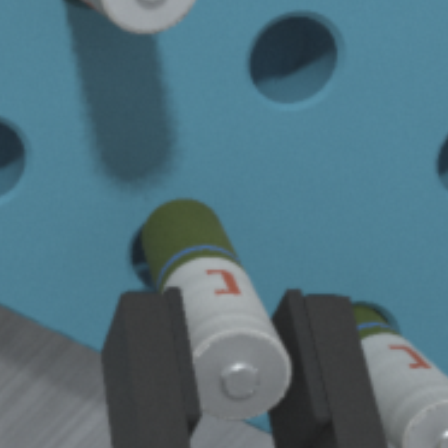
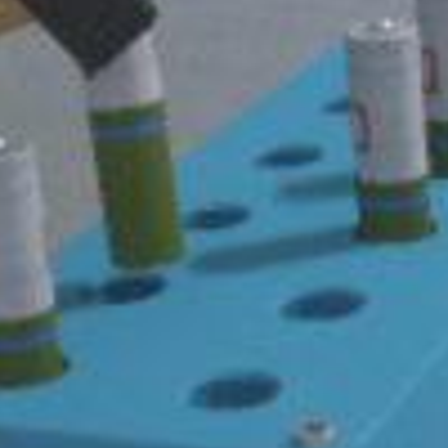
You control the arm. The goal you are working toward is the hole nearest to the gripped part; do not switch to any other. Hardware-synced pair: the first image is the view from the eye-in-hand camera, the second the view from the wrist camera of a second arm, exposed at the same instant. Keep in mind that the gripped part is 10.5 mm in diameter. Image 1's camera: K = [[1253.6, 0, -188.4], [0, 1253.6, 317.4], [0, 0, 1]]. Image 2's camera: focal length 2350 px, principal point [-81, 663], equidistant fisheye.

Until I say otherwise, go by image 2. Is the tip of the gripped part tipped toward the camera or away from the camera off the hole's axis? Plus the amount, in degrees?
Toward, 6.2 deg
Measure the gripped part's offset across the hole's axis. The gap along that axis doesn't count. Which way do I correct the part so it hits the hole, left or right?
left
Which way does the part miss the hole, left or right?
right
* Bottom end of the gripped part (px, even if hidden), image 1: [181, 234]
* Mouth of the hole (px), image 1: [173, 255]
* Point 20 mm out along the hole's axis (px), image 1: [212, 306]
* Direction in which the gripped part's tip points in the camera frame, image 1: [0.13, -0.39, 0.91]
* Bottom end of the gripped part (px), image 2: [148, 261]
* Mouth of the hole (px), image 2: [122, 287]
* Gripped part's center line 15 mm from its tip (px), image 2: [132, 156]
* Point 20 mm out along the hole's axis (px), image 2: [106, 151]
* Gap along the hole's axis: 3 mm
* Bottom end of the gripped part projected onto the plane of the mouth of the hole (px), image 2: [151, 284]
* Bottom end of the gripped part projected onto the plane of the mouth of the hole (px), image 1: [174, 227]
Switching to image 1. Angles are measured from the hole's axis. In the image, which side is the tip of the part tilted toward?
Right
